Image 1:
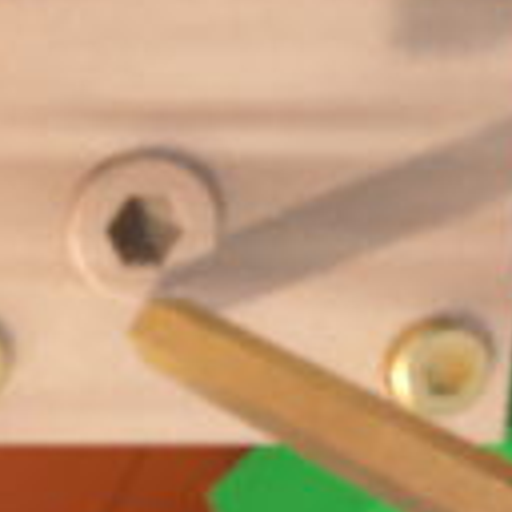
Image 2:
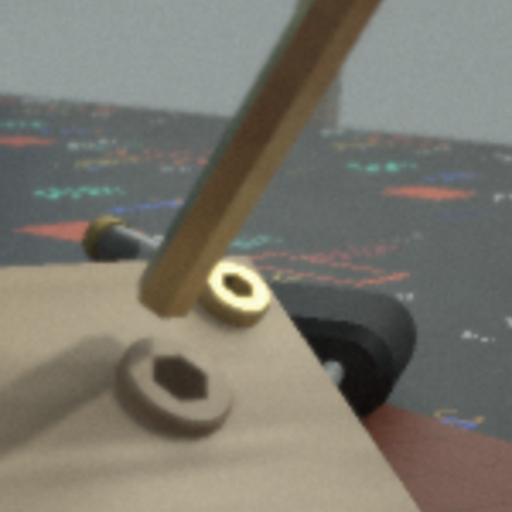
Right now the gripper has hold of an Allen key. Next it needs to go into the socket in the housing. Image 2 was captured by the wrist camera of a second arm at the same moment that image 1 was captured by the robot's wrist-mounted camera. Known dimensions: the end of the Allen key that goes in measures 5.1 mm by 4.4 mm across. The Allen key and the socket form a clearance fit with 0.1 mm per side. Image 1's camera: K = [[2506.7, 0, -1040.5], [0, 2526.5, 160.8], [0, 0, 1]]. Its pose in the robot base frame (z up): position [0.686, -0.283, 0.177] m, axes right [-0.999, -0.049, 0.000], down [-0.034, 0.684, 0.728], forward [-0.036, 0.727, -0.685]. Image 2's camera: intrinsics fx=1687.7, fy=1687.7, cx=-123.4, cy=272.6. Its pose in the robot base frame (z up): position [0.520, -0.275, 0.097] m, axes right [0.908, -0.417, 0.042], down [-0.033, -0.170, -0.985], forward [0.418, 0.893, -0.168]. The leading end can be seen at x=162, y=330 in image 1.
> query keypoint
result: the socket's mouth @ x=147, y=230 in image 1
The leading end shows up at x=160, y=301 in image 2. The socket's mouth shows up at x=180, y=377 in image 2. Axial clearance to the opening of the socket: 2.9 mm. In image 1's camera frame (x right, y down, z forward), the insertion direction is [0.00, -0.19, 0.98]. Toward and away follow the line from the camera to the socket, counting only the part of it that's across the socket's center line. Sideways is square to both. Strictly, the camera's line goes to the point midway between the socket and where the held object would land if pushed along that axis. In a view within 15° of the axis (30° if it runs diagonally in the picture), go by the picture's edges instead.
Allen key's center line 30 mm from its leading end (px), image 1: x=425, y=471
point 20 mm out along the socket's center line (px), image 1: x=306, y=304
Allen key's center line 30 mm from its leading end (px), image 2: x=331, y=16
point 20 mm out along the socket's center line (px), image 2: x=292, y=202
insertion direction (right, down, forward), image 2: [-0.30, 0.70, 0.65]
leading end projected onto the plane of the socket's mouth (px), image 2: x=146, y=324
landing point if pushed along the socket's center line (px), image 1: x=142, y=319
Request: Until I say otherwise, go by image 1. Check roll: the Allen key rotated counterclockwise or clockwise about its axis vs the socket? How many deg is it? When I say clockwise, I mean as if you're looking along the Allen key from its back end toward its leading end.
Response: 0 degrees
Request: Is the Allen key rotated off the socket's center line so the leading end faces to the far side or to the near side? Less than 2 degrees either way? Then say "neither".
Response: neither
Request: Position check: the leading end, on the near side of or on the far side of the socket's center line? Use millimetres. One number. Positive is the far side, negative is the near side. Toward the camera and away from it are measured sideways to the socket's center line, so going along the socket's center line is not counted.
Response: 3
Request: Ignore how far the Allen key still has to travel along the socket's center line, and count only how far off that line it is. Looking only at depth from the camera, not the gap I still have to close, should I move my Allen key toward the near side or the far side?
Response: Toward the near side.
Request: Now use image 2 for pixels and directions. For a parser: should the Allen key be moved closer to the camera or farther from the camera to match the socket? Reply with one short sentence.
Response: It should be moved closer to the camera.
